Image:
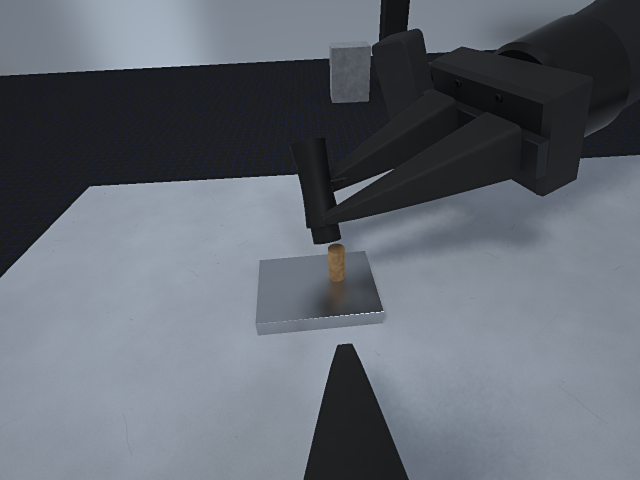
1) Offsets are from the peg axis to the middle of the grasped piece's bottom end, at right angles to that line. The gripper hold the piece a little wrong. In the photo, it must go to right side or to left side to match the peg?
Right side

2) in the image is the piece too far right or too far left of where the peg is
too far left

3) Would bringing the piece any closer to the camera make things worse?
No

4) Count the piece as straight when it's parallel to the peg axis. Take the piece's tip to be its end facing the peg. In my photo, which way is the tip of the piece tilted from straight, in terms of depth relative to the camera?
Toward the camera

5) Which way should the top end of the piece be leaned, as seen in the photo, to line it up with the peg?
Right

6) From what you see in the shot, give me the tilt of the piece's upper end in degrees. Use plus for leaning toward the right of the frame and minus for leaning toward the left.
-9.8°
